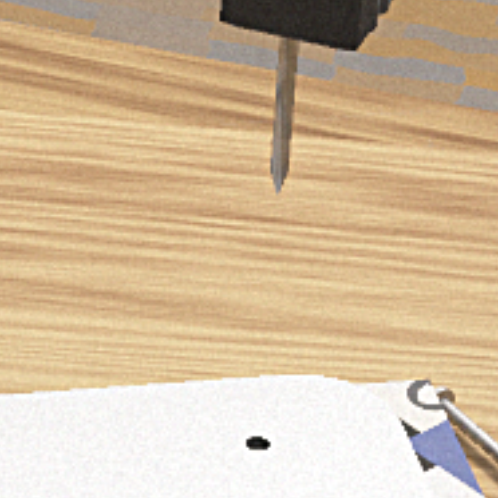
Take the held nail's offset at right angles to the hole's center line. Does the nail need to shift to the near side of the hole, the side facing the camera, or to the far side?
far
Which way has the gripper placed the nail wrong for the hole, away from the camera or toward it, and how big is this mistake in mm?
Toward the camera, 1 mm.
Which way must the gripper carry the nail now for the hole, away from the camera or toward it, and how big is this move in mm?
Away from the camera, 1 mm.
